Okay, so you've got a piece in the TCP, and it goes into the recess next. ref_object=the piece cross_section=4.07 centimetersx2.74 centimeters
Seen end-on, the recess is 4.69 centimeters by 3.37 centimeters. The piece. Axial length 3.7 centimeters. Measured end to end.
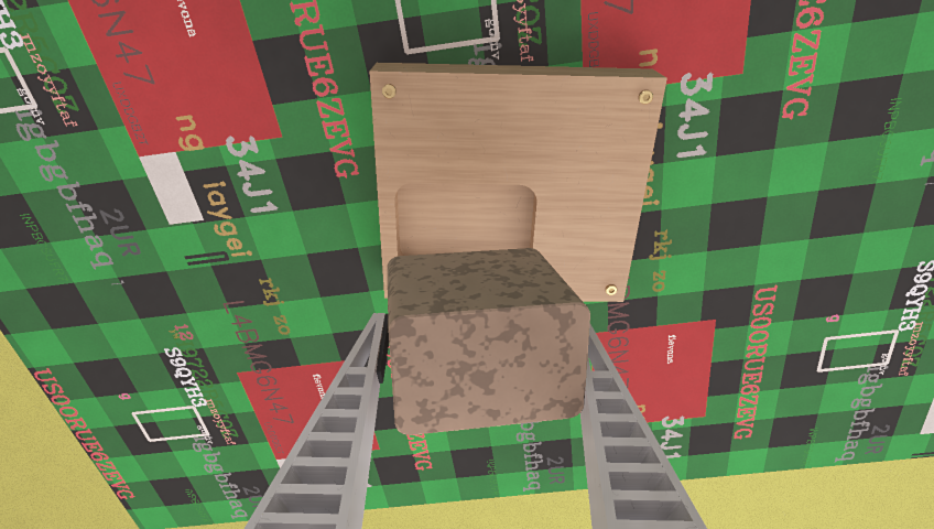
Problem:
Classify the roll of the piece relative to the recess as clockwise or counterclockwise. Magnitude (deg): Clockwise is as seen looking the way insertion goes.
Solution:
Counterclockwise, 1.3°
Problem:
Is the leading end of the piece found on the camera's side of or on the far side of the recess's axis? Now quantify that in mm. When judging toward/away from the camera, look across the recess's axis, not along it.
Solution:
Camera's side, 1.3 mm
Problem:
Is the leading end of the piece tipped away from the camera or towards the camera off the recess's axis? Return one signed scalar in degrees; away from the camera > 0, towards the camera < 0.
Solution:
10.4
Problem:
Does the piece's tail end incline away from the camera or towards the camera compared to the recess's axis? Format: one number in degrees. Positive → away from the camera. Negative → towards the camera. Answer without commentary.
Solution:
-10.4
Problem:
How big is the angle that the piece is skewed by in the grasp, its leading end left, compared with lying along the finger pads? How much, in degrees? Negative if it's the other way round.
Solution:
9.9
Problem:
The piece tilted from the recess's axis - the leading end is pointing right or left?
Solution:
Left
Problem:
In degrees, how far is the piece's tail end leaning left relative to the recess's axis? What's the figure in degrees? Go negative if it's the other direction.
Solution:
-8.3
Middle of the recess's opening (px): (465, 230)
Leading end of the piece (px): (466, 300)
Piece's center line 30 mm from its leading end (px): (486, 354)
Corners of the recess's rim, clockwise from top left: (393, 182), (538, 185), (530, 274), (398, 272)
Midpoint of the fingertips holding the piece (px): (479, 320)
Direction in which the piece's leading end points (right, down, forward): [-0.15, -0.33, 0.93]
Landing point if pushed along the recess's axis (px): (466, 226)
